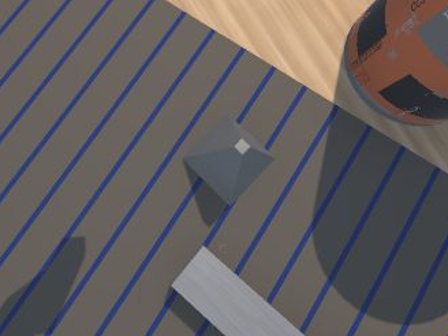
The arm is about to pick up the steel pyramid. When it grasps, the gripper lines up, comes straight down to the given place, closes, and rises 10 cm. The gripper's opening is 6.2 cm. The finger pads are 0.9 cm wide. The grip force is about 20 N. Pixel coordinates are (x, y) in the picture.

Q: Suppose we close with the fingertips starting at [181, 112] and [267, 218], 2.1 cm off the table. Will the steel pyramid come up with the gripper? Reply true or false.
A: true
